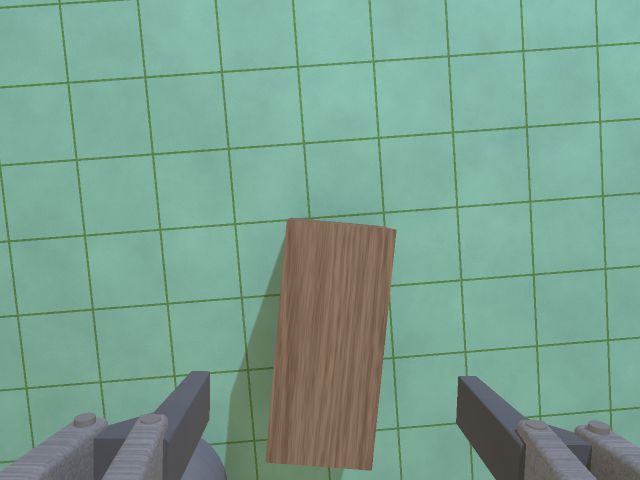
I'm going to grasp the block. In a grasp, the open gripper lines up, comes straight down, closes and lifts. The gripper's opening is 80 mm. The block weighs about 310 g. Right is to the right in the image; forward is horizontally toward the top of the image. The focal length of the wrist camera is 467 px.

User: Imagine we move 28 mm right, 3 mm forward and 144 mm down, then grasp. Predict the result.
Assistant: A finger hits the block on the way in.

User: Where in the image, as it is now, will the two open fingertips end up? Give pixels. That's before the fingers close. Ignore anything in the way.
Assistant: (303, 300) and (429, 302)
